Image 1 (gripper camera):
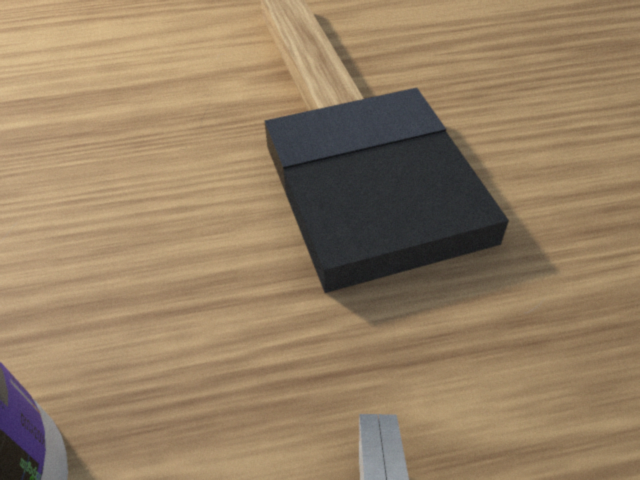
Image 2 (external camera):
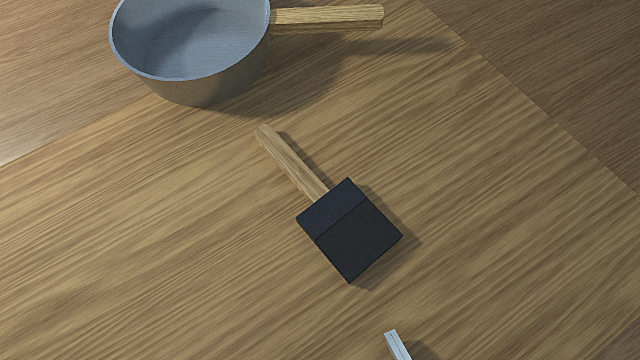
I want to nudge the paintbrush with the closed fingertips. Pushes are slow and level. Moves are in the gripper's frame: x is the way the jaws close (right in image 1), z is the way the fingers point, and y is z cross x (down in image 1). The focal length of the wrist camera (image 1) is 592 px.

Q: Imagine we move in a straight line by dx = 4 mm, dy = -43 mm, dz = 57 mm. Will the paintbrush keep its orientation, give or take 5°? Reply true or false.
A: true

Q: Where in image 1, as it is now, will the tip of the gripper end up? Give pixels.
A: (379, 219)
